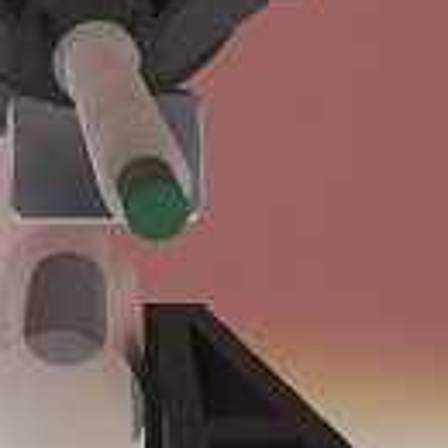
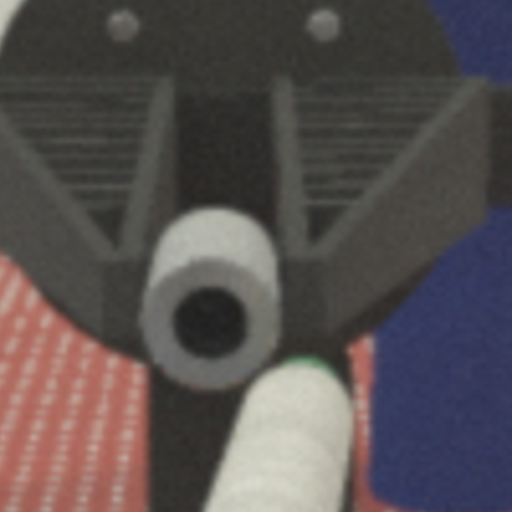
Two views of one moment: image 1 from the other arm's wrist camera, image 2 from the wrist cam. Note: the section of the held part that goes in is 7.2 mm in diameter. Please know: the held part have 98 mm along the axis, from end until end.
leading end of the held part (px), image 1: (157, 213)
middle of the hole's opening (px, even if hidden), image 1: (67, 287)
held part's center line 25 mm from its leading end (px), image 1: (130, 146)
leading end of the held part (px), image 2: (305, 391)
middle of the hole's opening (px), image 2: (210, 323)
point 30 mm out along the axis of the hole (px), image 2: (204, 404)
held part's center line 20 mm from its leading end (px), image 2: (289, 451)
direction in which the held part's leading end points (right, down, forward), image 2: [0.07, -0.23, 0.97]
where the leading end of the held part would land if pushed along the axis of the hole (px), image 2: (303, 367)
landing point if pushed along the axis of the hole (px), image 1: (161, 243)

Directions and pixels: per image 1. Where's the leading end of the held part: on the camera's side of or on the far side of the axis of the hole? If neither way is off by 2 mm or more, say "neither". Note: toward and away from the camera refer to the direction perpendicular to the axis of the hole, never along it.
camera's side

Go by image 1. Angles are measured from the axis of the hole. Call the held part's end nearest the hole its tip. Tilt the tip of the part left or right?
Left

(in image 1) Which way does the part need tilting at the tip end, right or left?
Left

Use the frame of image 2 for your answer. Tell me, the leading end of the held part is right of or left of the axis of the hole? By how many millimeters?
9.8 mm right

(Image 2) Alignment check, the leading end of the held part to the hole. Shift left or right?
left

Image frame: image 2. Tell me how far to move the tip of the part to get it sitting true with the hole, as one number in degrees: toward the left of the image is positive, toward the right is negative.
5.8°

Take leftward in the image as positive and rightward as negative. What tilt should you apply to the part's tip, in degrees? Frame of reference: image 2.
5.8°
